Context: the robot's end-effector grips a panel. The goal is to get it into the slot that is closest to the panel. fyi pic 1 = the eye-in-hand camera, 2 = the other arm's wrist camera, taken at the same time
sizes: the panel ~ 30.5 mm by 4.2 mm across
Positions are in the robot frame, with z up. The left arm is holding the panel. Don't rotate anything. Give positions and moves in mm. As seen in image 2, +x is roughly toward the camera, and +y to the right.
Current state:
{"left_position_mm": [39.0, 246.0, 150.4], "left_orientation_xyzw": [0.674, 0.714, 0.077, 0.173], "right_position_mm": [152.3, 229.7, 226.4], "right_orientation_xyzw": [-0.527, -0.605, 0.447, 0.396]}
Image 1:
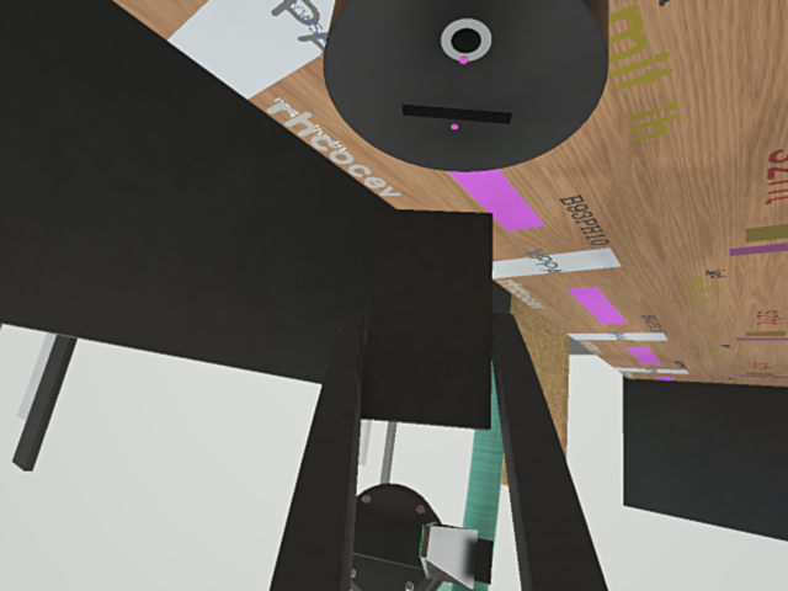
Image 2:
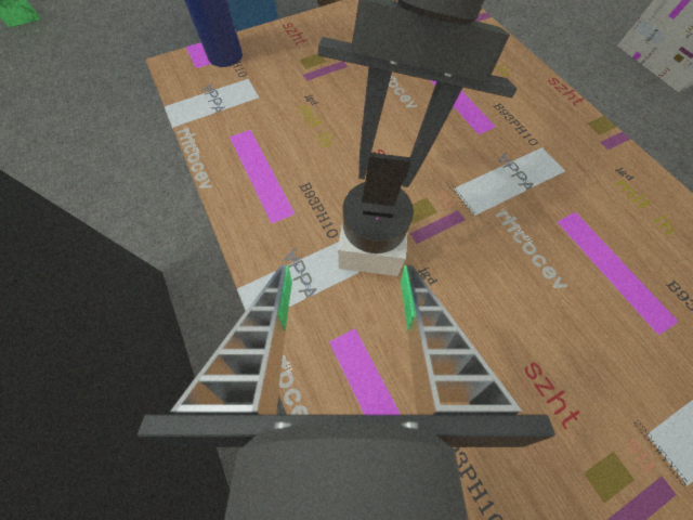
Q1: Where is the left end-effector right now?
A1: [39.0, 246.0, 150.4]

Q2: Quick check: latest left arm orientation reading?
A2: [0.674, 0.714, 0.077, 0.173]
